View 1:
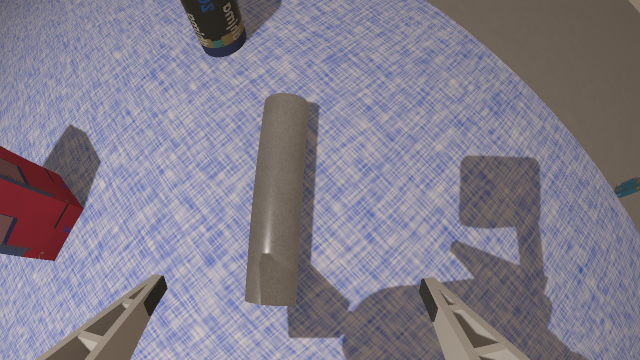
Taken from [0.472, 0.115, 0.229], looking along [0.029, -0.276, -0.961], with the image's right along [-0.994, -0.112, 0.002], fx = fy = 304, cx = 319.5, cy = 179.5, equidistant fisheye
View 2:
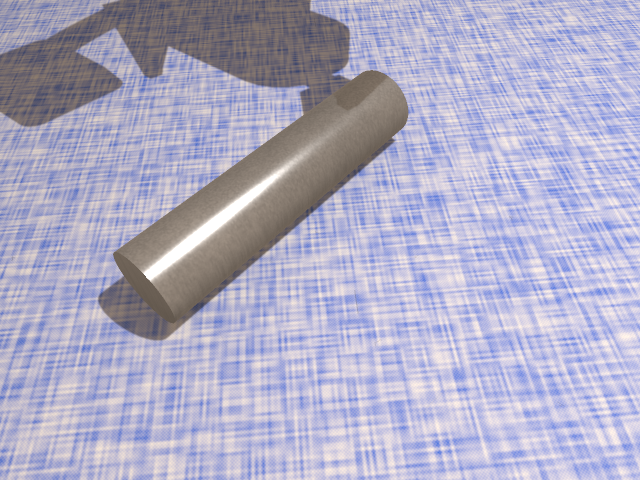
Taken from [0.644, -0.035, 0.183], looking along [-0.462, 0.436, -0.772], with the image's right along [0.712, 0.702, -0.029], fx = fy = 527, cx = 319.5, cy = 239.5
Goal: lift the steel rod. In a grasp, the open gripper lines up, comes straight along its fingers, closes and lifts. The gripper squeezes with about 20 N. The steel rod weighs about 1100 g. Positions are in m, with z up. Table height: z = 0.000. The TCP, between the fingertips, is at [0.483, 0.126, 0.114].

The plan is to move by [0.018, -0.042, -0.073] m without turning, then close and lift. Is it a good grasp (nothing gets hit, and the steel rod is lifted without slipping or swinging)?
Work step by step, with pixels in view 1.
Open fingertips: [204, 209] and [359, 209]
Their height above the table: 0.041 m
Way in: clear.
Between the pads: nothing. They close 0.004 m short of it.
Answer: No.
